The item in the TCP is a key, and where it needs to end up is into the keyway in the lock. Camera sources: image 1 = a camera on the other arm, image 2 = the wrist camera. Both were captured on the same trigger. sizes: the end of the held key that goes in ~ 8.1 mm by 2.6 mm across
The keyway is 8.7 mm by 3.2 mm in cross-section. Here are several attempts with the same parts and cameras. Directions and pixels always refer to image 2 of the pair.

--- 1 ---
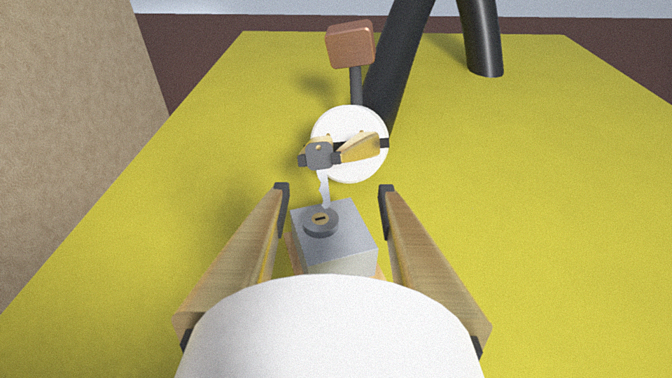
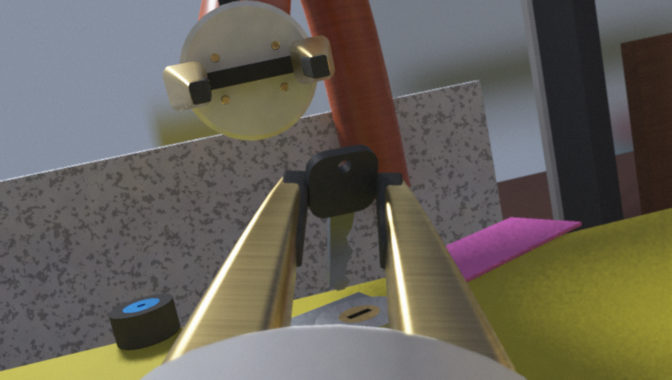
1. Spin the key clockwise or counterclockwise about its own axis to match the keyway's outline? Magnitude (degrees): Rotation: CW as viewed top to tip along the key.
10° counterclockwise
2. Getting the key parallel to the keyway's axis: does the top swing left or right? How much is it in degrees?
10° left
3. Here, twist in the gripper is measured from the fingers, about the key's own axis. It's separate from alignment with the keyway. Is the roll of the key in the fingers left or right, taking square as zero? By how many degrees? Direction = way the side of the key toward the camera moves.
22° right
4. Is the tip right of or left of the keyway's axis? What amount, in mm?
4.5 mm left

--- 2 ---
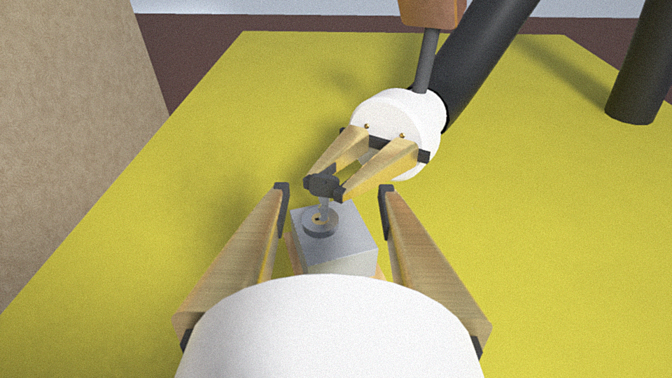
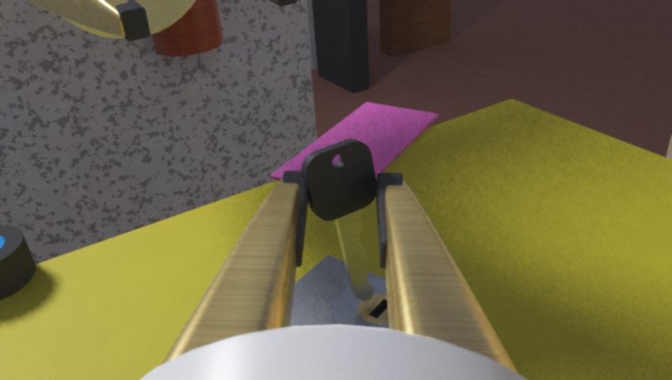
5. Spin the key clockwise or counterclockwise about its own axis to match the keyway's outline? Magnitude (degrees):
25° counterclockwise
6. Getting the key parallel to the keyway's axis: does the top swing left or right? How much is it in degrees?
8° right
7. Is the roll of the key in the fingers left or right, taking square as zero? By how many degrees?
28° right
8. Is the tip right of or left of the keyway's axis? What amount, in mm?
4.3 mm left

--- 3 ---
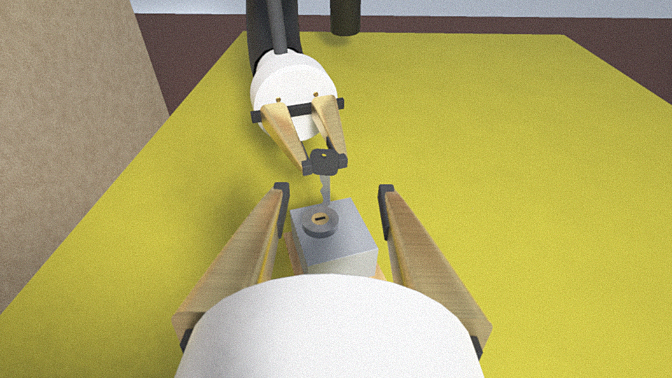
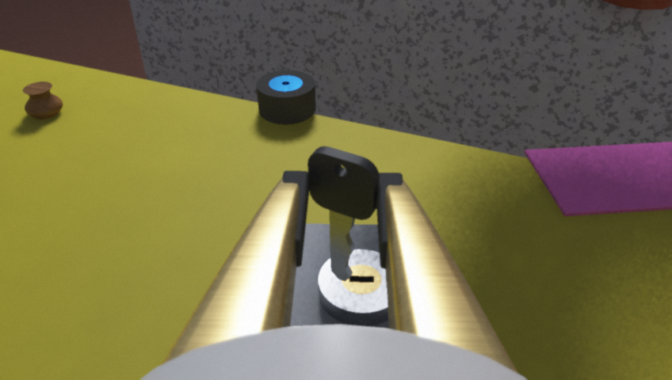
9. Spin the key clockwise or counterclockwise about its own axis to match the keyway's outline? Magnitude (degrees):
25° counterclockwise
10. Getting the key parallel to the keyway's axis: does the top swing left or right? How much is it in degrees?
0°
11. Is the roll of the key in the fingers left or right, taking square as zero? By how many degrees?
25° left
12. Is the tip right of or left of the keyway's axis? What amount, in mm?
6.2 mm left

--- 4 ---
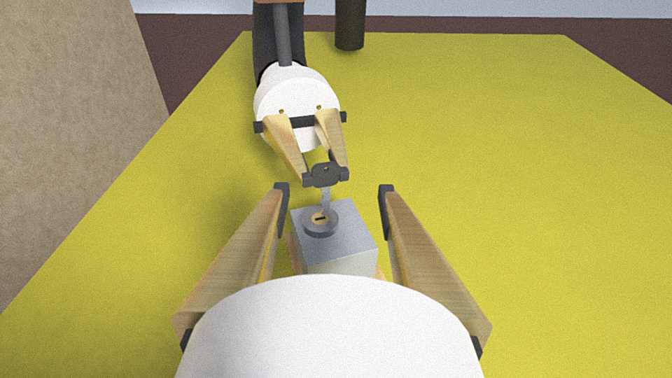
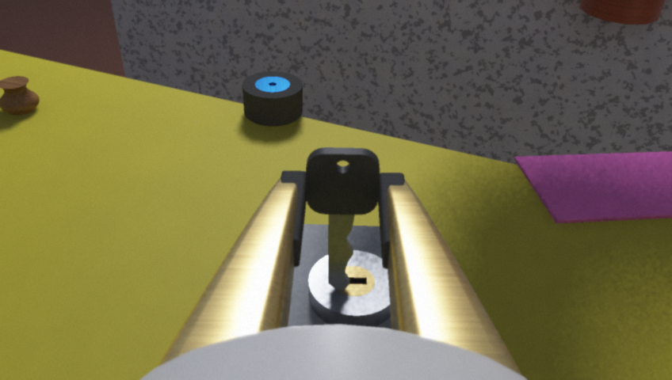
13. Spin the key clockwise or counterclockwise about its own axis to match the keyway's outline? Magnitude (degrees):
1° counterclockwise
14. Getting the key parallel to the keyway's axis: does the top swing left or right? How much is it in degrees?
2° right
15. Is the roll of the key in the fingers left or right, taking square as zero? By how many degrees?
0°
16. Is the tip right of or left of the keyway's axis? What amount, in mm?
4.3 mm left
